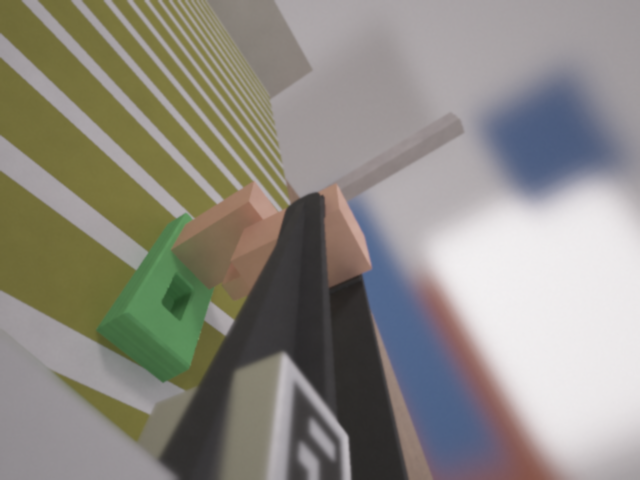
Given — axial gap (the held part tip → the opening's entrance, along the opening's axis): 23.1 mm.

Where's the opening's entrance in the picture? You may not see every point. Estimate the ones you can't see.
[179, 295]
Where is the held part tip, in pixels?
[232, 280]
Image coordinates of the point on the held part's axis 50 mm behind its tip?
[344, 228]
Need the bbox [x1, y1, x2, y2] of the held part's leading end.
[221, 261, 242, 301]
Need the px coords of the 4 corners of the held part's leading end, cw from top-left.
[231, 261], [242, 275], [233, 301], [221, 285]
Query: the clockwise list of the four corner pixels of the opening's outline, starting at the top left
[177, 272], [194, 289], [181, 321], [161, 303]
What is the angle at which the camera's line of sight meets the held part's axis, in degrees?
63 degrees
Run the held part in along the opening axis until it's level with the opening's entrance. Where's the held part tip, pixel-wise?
[187, 306]
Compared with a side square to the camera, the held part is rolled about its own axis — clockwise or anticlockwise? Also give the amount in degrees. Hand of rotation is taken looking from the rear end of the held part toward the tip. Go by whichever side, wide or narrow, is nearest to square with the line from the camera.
anticlockwise, 24 degrees
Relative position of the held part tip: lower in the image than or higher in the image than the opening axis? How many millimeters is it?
lower, 5 mm
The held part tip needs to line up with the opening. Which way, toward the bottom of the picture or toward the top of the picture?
up
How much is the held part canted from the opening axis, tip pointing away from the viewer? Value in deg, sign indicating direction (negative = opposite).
1
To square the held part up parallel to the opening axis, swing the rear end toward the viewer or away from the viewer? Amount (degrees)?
away, 1 degree
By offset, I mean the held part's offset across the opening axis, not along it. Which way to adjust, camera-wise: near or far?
Near.
